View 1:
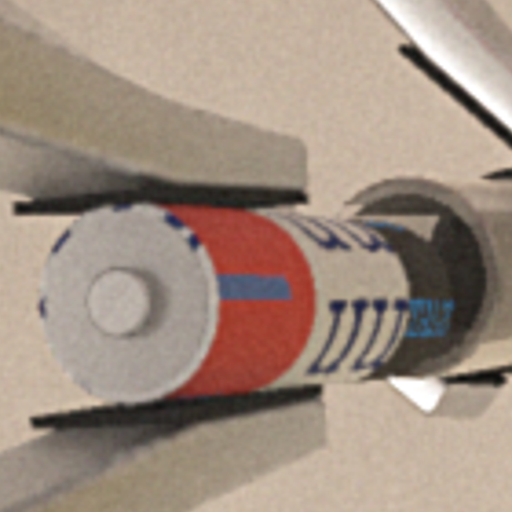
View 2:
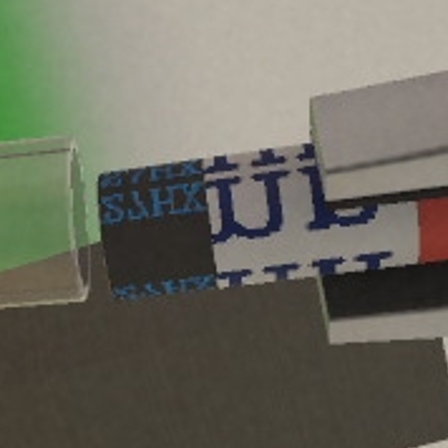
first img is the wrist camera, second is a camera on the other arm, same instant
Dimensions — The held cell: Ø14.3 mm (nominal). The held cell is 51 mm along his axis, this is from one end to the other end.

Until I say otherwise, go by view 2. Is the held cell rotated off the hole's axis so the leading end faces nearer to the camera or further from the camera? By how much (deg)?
0.3° nearer
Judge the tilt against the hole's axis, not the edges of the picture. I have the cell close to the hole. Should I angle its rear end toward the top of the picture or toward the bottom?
Bottom
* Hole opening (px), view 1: [405, 279]
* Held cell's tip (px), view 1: [378, 301]
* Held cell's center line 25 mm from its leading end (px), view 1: [267, 301]
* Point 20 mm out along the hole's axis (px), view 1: [314, 285]
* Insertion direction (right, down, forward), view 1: [0.44, -0.09, 0.89]
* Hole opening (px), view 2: [79, 218]
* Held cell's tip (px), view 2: [105, 237]
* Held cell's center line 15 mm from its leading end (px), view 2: [243, 218]
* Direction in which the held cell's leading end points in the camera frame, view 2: [-0.96, 0.12, 0.26]
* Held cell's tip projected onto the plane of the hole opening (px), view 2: [81, 239]
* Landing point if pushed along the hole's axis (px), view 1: [390, 300]
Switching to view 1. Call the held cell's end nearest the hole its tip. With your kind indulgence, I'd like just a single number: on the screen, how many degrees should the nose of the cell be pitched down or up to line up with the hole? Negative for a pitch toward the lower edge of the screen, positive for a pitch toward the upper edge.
+1.7°
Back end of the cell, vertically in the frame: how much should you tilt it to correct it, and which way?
1.7°, down
